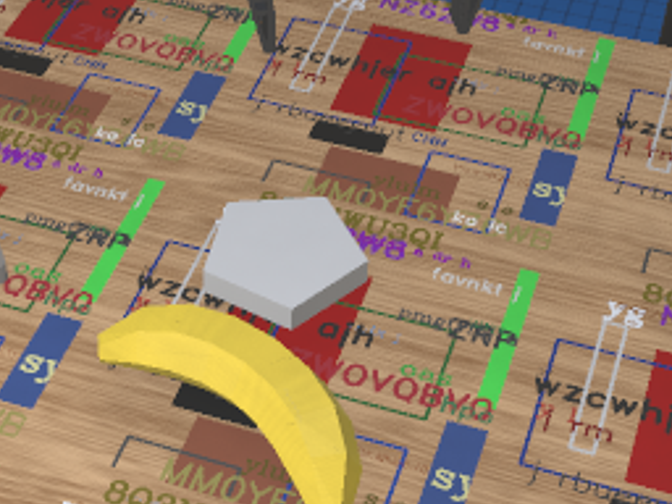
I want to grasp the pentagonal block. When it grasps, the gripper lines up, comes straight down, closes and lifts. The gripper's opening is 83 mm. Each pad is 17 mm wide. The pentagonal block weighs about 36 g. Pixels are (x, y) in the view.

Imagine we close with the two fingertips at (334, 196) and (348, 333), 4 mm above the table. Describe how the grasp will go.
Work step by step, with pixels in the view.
Way in: clear.
The fingers overlap it by 8 mm from their tips.
Width at the pads: 52 mm
Once gripped, the pads press on it about 20° from head-on.
Weight: about 36 g
Center of mass: (283, 257), 24 mm horizontally from the middle of where it's gripped
The pads can hold that.
Answer: It's held firmly, and lifts cleanly.
